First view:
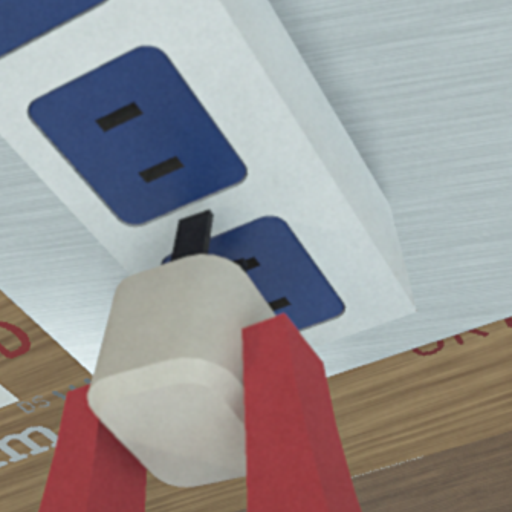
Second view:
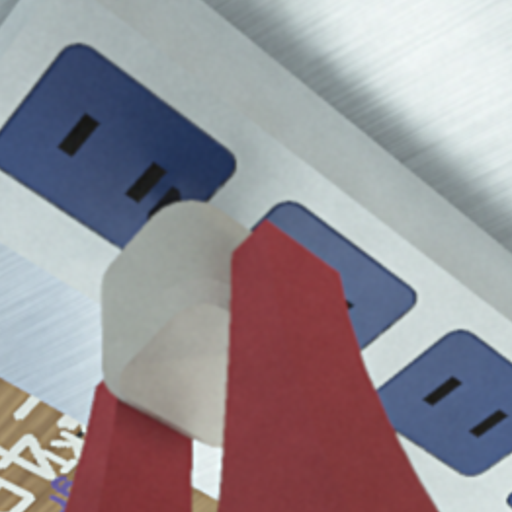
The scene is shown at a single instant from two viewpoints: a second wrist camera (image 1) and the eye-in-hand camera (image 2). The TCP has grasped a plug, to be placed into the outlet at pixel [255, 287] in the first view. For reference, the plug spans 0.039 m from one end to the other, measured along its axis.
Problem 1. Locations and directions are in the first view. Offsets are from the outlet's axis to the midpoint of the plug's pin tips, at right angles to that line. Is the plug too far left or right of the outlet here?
left
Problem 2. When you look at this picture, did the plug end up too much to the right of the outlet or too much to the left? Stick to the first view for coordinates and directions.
left
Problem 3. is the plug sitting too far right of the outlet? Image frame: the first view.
no
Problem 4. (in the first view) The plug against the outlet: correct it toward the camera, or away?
away
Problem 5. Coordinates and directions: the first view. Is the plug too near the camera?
Yes
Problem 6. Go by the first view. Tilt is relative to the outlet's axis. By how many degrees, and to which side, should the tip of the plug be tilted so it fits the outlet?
6° to the left
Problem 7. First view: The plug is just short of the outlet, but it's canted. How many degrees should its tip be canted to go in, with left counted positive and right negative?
+6°
